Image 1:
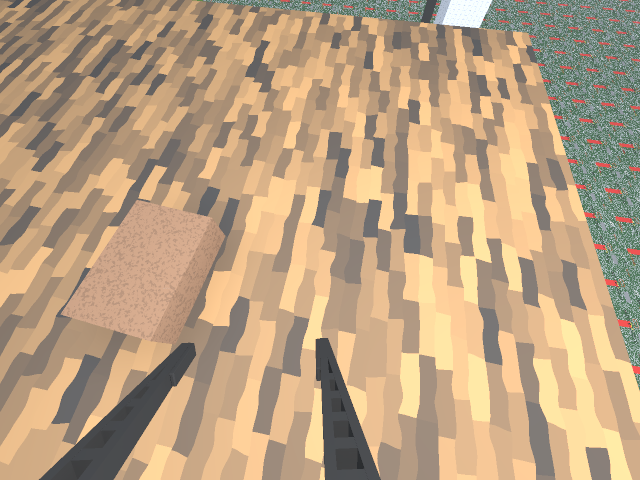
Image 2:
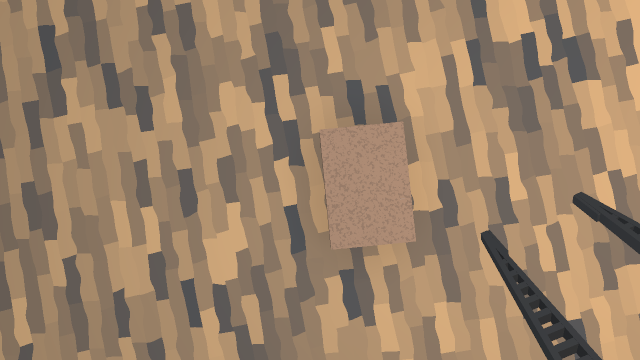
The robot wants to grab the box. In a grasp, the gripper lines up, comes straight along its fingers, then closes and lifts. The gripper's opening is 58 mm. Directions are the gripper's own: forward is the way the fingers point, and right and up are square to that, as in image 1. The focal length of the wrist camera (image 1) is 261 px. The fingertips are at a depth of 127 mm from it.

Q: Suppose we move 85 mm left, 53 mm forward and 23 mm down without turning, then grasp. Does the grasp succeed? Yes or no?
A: No
